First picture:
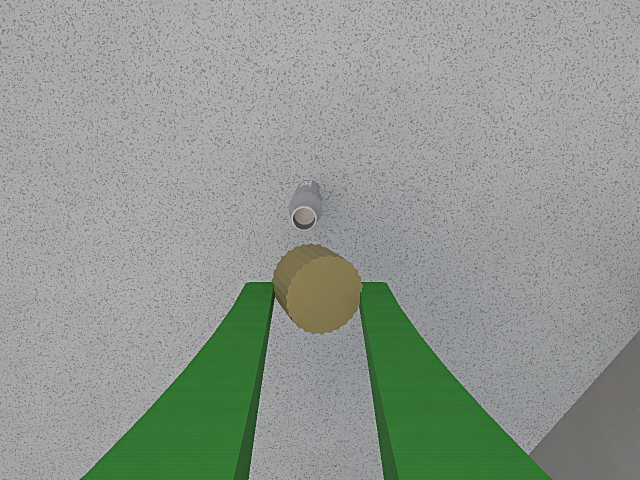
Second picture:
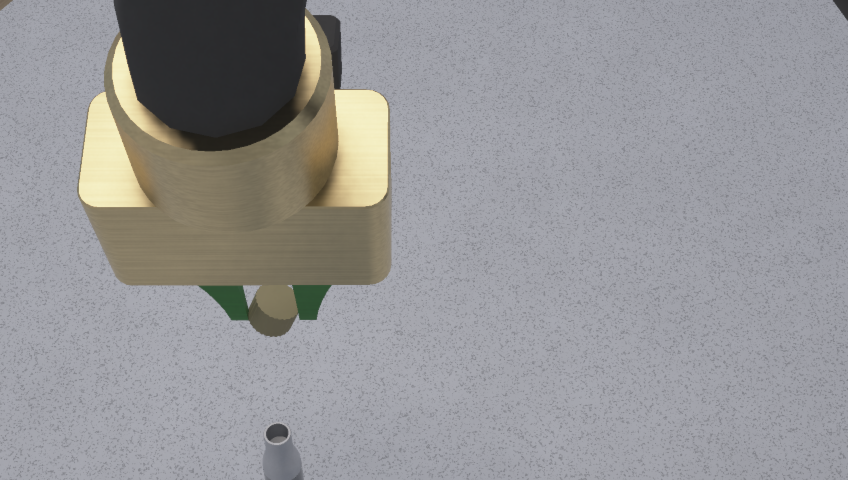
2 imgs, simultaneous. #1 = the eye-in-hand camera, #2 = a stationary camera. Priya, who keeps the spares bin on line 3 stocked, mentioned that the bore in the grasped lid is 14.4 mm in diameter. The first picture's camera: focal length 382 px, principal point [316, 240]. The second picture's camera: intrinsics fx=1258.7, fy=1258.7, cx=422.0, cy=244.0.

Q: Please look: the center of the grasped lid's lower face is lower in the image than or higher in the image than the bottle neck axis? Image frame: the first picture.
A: Higher
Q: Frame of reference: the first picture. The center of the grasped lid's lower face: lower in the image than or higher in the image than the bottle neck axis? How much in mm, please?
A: Higher, 1.8 mm
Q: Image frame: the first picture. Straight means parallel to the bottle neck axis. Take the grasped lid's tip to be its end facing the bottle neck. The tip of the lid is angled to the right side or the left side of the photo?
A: It is angled to the left side.
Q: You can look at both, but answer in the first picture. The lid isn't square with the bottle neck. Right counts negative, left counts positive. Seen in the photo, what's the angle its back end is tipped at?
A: -21°
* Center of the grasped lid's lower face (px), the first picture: [307, 279]
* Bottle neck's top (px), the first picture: [303, 218]
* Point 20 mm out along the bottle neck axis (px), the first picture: [302, 228]
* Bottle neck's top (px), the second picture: [277, 433]
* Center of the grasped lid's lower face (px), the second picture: [269, 318]
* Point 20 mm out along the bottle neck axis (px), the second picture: [273, 410]
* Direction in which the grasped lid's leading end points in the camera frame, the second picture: [-0.37, 0.62, 0.70]
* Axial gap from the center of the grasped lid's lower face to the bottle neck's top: 87.6 mm
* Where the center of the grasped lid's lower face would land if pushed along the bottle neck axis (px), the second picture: [286, 430]
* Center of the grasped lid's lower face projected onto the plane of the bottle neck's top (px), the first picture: [312, 215]
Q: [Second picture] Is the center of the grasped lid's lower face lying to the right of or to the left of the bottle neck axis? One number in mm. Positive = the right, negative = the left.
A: 4.4
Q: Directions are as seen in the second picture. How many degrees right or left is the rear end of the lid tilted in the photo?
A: 21° right.
